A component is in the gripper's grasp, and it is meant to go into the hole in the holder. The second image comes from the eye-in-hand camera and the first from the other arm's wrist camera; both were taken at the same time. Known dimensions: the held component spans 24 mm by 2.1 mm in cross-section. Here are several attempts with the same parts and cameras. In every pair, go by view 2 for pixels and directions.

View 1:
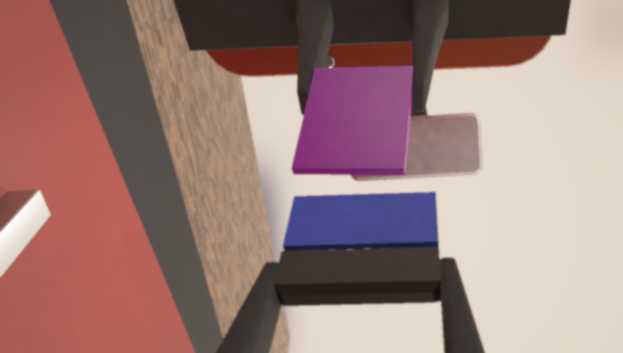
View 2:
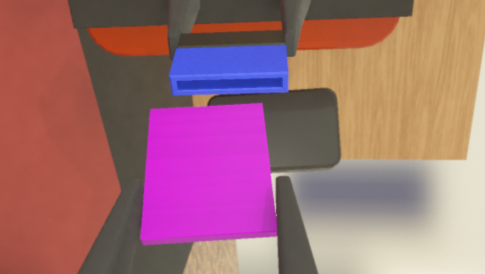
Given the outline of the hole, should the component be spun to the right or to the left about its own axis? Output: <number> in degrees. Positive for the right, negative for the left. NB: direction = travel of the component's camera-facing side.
-1.7

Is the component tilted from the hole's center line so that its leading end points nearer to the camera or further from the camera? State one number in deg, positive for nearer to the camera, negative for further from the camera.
11.6

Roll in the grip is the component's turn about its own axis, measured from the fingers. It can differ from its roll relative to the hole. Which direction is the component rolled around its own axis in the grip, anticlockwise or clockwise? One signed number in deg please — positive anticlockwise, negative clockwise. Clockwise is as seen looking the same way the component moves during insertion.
-2.1

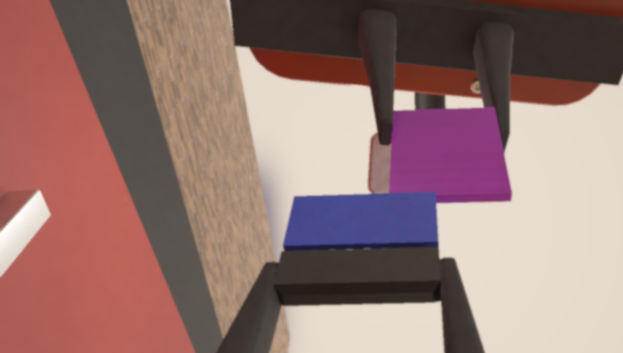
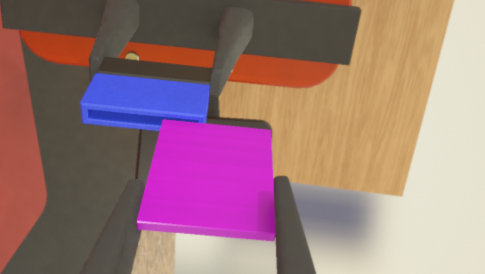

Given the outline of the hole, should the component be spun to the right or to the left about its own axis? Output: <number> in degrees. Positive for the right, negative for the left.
0.0

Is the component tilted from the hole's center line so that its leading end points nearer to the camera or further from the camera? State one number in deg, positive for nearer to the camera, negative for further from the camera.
-0.3

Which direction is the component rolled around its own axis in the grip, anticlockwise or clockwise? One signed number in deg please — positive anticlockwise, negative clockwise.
-8.8

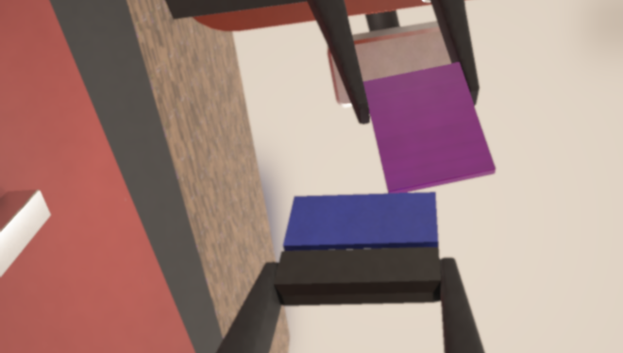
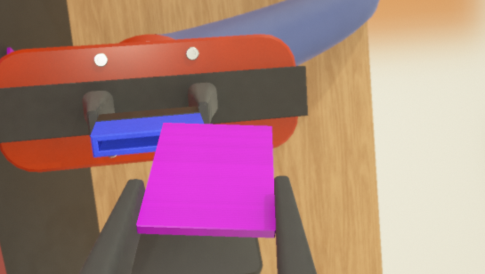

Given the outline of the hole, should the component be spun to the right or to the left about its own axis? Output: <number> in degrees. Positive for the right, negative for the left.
-2.7

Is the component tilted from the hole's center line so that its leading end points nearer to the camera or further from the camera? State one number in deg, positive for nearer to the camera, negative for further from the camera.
17.8

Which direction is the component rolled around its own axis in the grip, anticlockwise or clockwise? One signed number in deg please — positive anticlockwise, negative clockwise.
-4.1
